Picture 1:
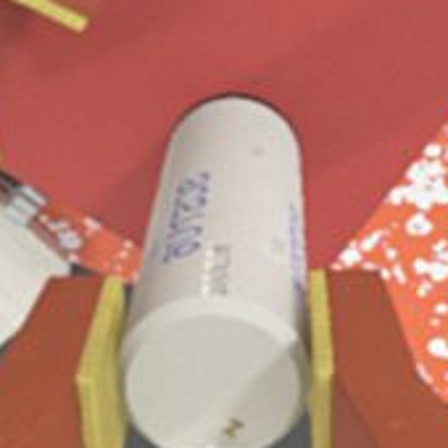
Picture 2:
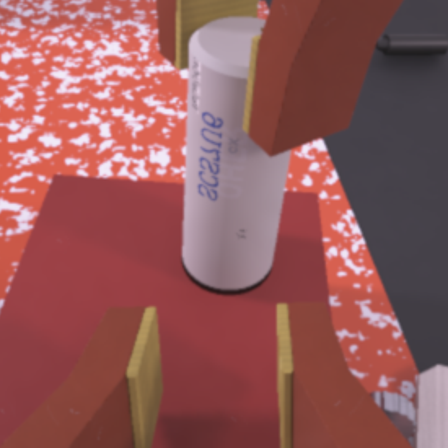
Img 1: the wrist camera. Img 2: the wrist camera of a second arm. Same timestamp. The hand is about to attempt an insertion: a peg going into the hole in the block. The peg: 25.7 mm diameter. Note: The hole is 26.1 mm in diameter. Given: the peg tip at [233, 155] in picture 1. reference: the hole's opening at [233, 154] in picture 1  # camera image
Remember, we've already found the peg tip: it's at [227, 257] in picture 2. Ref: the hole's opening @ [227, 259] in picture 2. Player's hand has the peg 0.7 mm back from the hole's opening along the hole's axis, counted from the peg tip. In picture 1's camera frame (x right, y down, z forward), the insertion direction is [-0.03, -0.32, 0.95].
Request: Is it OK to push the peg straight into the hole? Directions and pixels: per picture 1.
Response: Yes. It's lined up and straight, so slide it straight in.
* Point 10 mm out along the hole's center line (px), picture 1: [231, 176]
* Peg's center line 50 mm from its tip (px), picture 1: [220, 300]
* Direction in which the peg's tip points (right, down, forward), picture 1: [-0.03, -0.32, 0.95]
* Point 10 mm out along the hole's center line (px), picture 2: [229, 235]
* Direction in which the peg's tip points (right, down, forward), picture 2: [-0.12, 0.77, 0.63]
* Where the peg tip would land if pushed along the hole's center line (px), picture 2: [227, 259]
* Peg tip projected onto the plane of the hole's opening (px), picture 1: [233, 154]
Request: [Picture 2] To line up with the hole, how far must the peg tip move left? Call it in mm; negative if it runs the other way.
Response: 0.0
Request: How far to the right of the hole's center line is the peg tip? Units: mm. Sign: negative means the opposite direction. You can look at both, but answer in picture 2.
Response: 0.0
